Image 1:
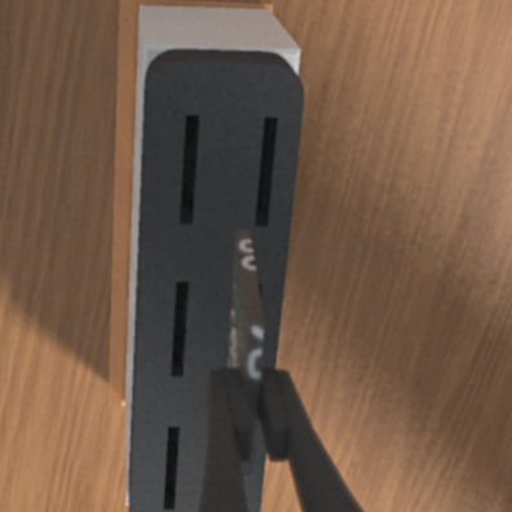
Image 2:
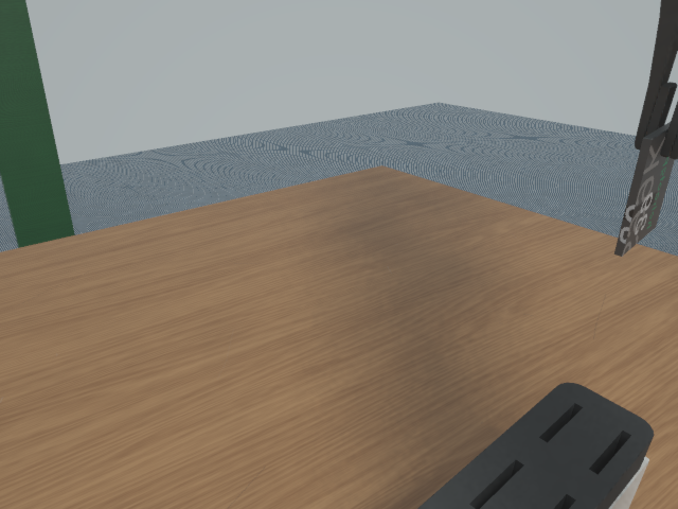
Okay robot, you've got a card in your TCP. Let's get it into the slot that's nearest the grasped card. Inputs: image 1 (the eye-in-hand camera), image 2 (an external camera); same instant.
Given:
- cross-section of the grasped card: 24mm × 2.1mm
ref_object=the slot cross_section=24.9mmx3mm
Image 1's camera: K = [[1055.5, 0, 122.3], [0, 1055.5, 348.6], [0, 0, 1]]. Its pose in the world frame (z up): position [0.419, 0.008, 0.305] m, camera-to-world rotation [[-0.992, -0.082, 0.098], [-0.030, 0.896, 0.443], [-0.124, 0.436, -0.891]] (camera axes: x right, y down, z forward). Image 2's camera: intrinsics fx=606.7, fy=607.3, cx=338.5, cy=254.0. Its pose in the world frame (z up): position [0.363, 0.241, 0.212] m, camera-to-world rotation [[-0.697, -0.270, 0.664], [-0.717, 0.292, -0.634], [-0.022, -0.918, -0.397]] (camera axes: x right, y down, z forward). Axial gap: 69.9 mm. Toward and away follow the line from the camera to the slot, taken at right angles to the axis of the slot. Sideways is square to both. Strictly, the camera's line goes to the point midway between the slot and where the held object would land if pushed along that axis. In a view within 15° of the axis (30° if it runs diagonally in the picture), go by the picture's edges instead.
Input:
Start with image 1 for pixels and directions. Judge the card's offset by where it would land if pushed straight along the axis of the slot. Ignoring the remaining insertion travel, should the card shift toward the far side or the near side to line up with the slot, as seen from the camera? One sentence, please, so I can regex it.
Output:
It should shift toward the near side.
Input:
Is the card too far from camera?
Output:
Yes
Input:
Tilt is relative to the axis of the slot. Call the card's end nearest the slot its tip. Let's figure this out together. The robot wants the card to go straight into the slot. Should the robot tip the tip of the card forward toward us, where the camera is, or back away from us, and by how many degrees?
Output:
Back away from us, 2 degrees.
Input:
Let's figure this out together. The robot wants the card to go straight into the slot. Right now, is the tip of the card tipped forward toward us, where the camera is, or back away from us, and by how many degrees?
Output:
Forward toward us, 2 degrees.
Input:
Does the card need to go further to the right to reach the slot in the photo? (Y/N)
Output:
N
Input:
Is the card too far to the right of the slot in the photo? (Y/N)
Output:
Y
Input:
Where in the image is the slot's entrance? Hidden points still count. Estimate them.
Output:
(189, 171)
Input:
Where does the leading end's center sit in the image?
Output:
(238, 298)
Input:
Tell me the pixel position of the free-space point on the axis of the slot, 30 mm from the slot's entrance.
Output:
(197, 215)
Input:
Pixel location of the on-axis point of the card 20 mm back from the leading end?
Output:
(245, 360)
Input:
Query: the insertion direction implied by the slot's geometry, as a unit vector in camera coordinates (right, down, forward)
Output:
[0.00, -0.44, 0.90]
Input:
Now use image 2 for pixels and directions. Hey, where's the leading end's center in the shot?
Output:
(635, 240)
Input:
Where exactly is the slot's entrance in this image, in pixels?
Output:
(561, 422)
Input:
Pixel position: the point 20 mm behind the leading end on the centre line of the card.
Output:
(653, 172)
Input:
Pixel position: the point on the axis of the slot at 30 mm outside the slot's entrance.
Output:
(584, 349)
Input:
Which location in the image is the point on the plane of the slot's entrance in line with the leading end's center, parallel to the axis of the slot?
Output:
(572, 428)
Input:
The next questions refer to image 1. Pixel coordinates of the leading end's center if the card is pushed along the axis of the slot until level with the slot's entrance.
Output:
(207, 171)
